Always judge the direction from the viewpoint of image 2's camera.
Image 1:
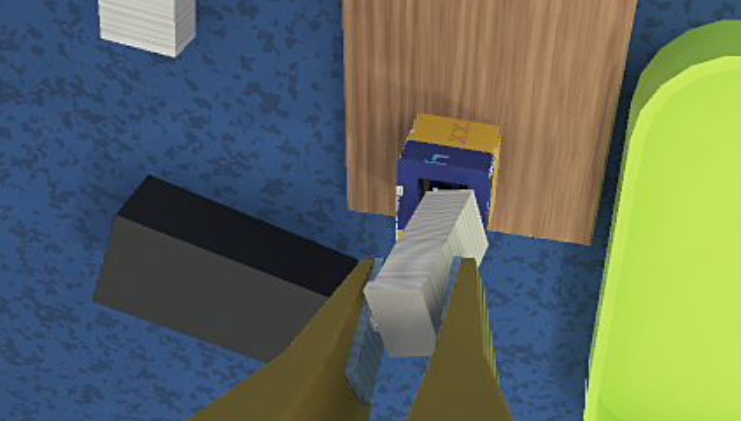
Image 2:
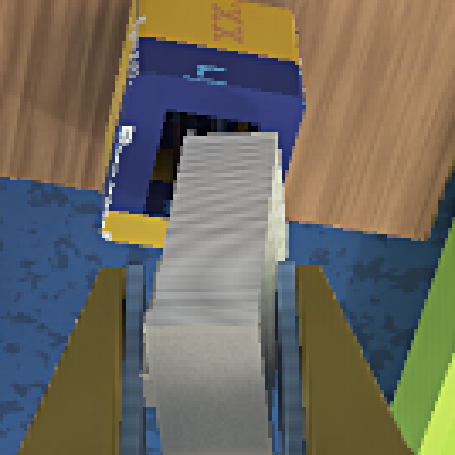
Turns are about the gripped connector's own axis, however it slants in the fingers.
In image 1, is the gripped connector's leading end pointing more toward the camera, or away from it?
away

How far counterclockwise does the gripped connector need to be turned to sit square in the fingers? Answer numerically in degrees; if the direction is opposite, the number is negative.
-5
